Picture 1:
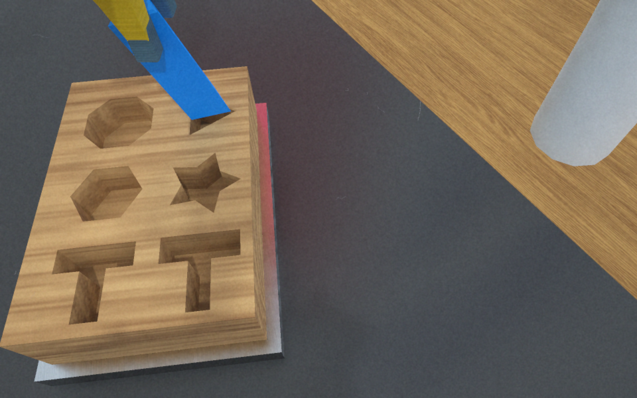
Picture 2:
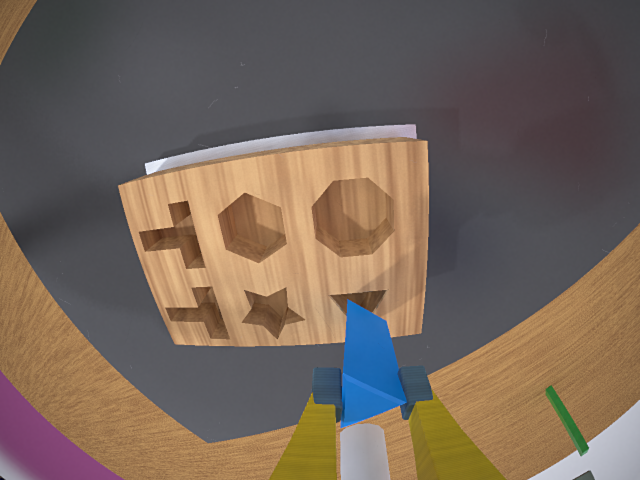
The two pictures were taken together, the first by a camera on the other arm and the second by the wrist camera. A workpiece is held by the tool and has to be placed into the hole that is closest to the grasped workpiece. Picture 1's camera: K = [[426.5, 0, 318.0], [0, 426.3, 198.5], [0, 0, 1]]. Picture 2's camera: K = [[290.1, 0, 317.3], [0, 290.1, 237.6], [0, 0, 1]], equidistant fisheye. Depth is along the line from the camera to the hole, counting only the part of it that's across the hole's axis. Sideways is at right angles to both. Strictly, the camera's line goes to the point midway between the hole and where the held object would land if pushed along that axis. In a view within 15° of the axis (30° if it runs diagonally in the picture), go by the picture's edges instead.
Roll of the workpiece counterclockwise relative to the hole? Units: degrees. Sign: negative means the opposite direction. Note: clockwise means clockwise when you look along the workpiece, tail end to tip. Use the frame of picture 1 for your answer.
-35
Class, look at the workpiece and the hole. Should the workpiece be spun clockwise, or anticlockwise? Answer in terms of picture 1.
anticlockwise
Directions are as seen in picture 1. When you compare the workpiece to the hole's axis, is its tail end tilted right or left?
Left
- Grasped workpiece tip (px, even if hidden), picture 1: (213, 106)
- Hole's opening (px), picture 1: (205, 113)
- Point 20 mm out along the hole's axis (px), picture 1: (196, 89)
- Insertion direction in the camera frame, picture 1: [0.03, 0.52, 0.85]
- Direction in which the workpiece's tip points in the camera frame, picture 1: [0.27, 0.43, 0.86]
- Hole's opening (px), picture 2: (359, 306)
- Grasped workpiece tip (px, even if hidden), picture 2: (360, 319)
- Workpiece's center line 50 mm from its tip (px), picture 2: (362, 366)
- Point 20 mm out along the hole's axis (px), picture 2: (362, 328)
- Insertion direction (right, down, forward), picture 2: [0.03, -0.37, 0.93]
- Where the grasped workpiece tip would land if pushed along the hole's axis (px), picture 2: (359, 314)
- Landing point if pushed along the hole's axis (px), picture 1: (214, 112)
